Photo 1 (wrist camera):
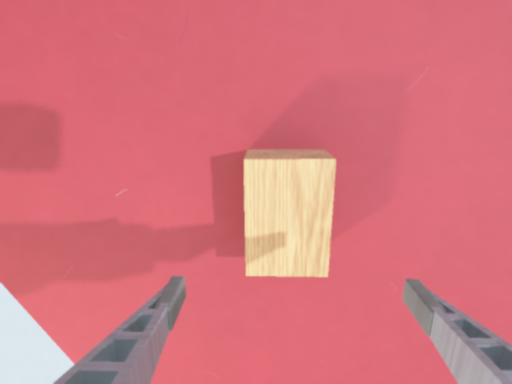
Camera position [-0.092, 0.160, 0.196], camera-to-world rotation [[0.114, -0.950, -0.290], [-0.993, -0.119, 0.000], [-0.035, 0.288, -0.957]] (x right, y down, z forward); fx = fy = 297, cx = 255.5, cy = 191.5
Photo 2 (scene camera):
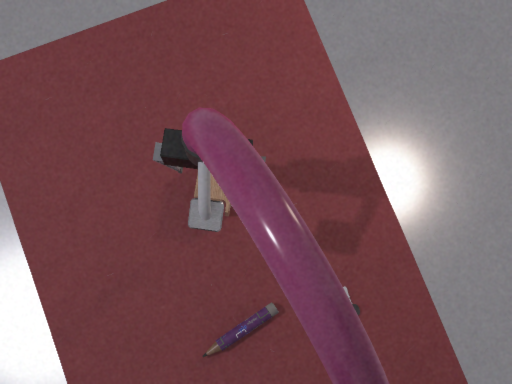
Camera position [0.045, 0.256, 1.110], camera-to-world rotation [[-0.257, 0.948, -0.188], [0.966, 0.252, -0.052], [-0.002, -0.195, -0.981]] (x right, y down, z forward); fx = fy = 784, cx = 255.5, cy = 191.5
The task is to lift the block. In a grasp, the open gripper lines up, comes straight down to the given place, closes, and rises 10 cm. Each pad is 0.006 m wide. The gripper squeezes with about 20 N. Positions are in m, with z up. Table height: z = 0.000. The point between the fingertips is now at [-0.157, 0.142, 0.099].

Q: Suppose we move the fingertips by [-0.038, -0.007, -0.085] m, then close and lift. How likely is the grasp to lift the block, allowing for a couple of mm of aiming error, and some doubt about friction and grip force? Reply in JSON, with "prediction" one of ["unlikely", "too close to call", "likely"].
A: {"prediction": "too close to call"}
